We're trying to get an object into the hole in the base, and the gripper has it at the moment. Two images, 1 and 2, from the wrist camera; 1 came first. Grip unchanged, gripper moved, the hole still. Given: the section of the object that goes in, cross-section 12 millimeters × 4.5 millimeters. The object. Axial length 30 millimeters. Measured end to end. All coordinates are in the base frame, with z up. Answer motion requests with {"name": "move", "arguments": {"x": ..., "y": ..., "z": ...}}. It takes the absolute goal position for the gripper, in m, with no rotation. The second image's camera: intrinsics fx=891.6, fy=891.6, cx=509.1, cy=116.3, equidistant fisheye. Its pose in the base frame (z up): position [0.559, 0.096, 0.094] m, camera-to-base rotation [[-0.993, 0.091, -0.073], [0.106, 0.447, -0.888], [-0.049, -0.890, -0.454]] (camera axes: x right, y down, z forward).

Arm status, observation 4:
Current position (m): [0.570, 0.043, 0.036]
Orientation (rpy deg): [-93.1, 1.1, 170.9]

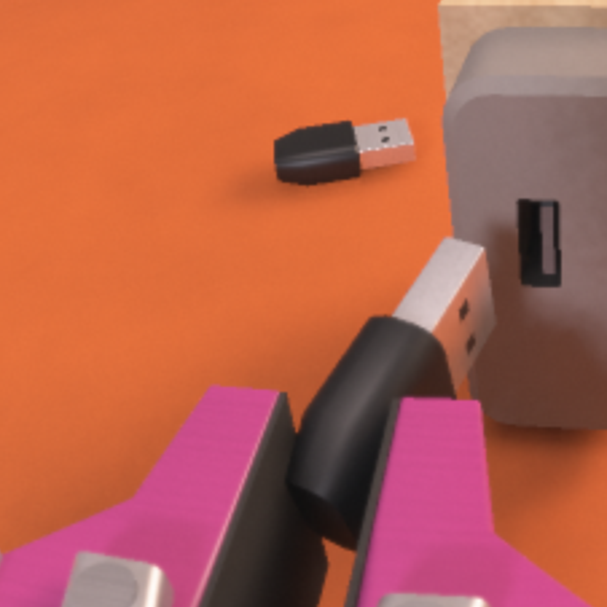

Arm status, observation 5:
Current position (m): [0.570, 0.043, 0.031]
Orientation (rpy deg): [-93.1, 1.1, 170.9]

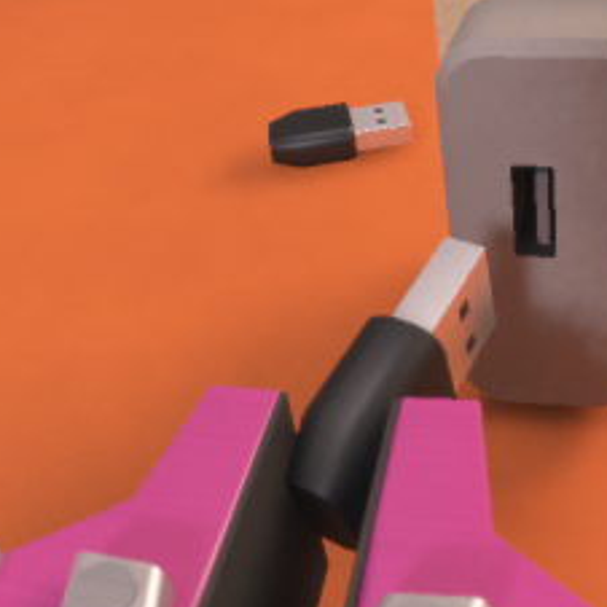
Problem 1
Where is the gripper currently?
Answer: [0.570, 0.043, 0.031]
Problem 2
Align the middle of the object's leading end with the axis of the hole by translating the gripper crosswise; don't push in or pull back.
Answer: {"name": "move", "arguments": {"x": 0.565, "y": 0.044, "z": 0.031}}
